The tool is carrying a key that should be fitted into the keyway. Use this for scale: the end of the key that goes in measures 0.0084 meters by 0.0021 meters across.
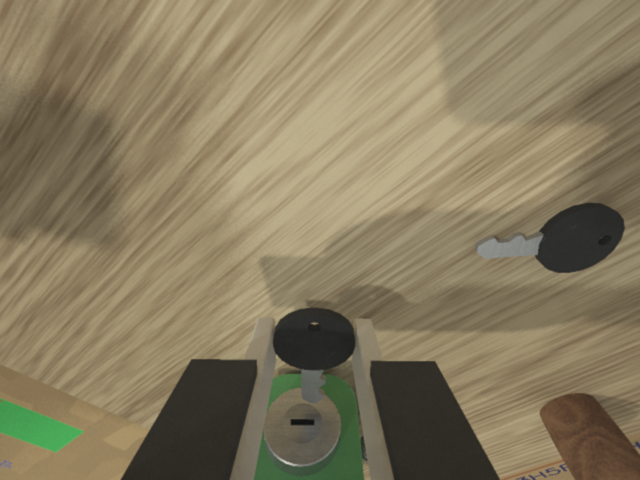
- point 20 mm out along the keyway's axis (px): [301, 389]
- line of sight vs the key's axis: 31°
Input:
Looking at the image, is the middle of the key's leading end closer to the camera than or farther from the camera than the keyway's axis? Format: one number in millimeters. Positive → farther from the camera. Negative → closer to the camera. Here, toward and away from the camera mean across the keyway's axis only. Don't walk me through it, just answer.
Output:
5.1
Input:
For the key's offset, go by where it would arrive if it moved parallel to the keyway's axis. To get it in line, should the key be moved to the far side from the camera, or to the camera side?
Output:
To the camera side, 5.1 mm.
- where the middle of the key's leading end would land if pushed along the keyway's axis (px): [313, 408]
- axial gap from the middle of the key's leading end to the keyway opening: 5.1 mm
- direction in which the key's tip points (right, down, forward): [-0.02, 0.84, 0.54]
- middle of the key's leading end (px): [313, 400]
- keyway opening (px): [302, 422]
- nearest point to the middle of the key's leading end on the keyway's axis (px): [302, 414]
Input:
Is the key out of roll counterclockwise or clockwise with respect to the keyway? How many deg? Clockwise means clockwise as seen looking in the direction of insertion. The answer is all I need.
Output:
0°
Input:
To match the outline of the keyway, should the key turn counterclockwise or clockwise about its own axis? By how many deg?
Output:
0°
